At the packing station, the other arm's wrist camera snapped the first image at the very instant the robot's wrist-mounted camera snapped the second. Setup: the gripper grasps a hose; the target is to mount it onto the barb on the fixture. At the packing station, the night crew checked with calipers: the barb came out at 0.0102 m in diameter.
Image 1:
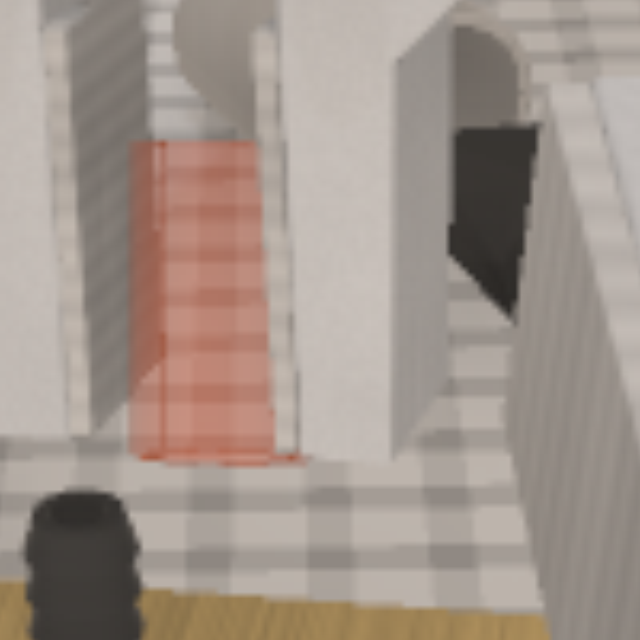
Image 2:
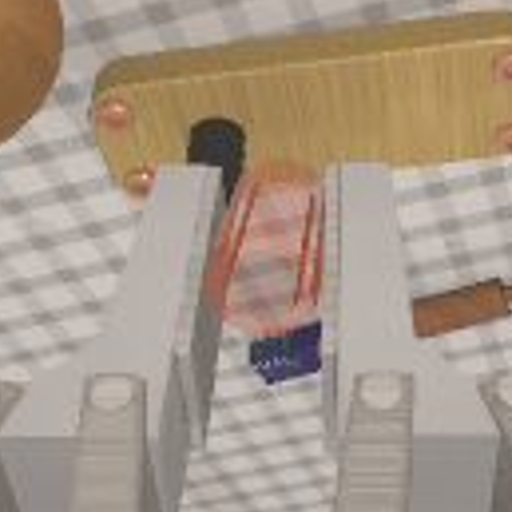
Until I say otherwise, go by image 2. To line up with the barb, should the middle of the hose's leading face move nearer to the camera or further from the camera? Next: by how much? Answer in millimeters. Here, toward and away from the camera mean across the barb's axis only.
5 mm further
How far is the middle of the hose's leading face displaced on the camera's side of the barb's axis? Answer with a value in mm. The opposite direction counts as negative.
5
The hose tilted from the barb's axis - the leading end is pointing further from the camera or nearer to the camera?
Further
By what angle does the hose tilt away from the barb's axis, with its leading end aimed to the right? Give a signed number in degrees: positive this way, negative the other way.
6.4
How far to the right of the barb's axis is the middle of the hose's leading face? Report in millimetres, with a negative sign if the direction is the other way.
11
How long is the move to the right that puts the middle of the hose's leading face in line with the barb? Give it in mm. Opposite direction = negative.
-11
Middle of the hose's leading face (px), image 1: (222, 458)
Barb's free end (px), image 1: (78, 512)
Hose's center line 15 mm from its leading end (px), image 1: (222, 277)
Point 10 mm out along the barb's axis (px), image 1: (71, 405)
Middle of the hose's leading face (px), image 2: (281, 203)
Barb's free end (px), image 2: (212, 201)
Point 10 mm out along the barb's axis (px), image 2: (208, 248)
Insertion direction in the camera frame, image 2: [-0.04, -0.65, 0.76]
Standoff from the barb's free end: 5 mm
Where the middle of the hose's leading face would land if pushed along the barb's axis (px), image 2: (282, 182)
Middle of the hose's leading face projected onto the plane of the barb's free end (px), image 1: (224, 506)
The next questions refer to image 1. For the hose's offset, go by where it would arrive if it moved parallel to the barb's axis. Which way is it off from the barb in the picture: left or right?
Right
